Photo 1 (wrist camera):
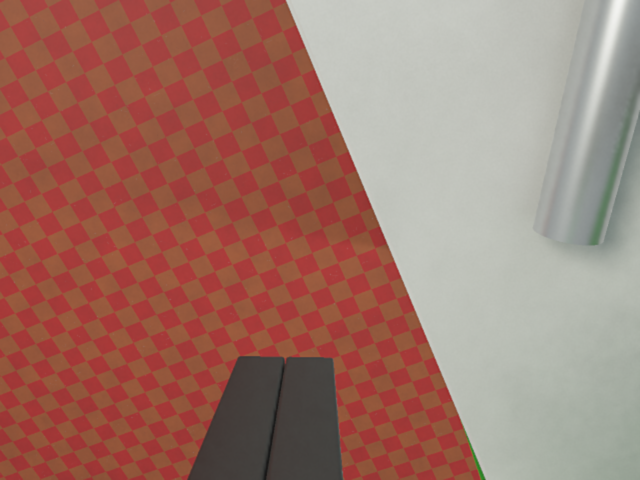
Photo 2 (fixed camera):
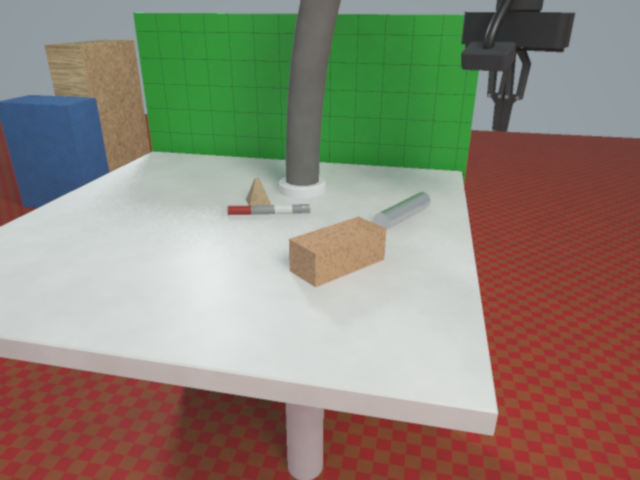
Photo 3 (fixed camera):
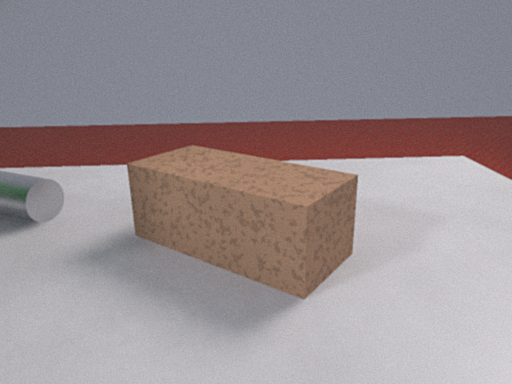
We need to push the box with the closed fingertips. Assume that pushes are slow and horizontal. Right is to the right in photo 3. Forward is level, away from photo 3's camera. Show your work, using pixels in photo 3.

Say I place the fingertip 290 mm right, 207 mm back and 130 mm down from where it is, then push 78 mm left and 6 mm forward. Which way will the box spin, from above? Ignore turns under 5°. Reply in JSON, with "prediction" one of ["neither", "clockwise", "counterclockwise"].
Center of mass: (237, 207)
Path: (399, 207) to (261, 205)
Looking along the push, its line passes 1 mm left of the center of mass.
The fingertip meets that side 58° from head-on, so it slides along it, and the force ends up left of the center of mass.
That turns it clockwise.
Answer: {"prediction": "clockwise"}
